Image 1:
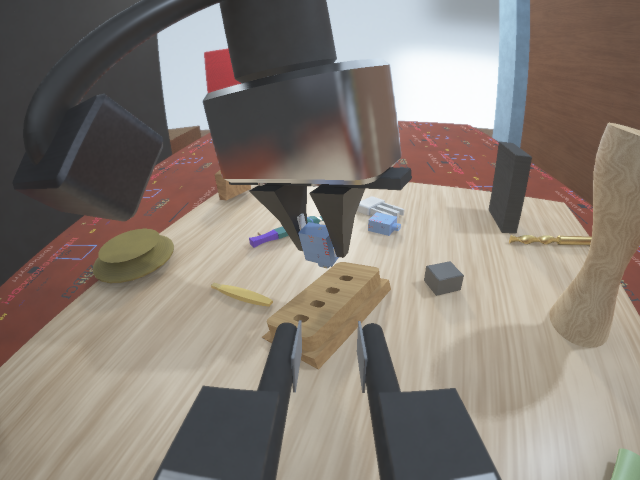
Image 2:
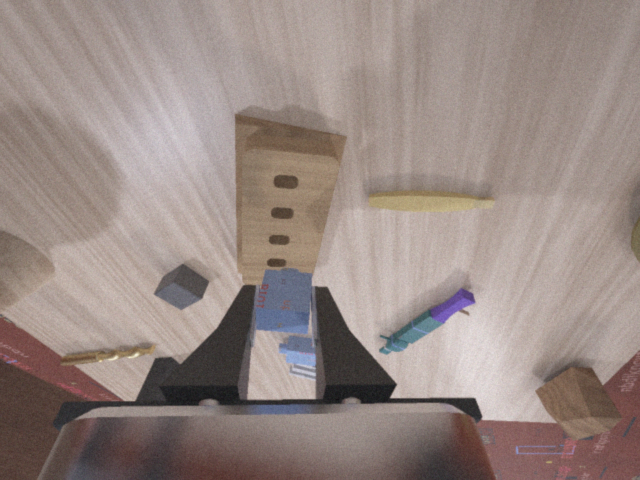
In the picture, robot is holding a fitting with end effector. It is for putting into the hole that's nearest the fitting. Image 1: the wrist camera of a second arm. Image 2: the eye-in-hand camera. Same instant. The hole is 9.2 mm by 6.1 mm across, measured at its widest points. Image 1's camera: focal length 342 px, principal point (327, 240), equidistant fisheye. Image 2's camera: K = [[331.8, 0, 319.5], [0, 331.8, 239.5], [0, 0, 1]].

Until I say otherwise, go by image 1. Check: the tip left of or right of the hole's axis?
left
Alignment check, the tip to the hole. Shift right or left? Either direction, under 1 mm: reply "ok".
right
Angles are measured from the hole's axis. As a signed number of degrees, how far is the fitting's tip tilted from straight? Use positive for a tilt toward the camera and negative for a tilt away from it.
-14°
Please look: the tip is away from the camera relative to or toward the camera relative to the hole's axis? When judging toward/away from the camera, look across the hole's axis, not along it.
away
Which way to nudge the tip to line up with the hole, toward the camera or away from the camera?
toward
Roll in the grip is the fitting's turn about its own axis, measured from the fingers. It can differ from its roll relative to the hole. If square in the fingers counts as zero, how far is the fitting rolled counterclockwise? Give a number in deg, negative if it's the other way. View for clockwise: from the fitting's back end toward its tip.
0
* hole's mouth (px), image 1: (332, 290)
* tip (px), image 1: (324, 265)
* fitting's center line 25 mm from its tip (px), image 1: (317, 232)
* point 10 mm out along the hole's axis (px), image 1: (329, 276)
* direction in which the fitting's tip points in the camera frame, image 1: [0.17, 0.79, 0.59]
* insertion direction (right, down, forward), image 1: [0.18, 0.91, 0.39]
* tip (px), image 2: (289, 272)
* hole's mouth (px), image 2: (279, 239)
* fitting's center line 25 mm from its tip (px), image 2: (282, 318)
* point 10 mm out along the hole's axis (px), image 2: (279, 257)
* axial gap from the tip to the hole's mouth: 15.7 mm
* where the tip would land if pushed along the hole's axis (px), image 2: (288, 244)
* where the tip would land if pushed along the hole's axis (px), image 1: (329, 287)
